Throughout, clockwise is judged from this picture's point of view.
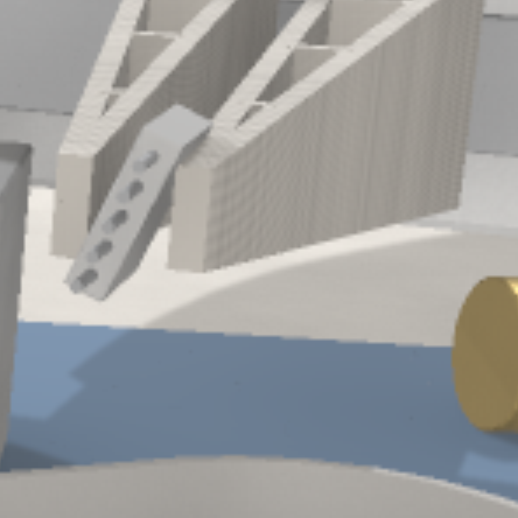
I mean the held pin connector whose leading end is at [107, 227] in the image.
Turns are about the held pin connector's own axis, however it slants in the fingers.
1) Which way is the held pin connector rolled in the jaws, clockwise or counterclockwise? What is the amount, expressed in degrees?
22 degrees clockwise

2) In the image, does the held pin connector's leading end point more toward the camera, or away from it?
Toward
